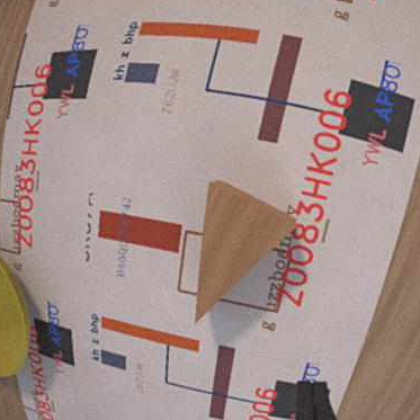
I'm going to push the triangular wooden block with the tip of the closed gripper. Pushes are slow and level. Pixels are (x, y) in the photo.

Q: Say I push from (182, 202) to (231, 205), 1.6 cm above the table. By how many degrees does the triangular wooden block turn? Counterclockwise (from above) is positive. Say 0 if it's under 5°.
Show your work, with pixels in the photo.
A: In the photo, it goes mostly right.
The center of mass is at (235, 240).
The push's line passes above the center of mass.
Pushing right, above the center of mass, turns it clockwise.
Answer: -24
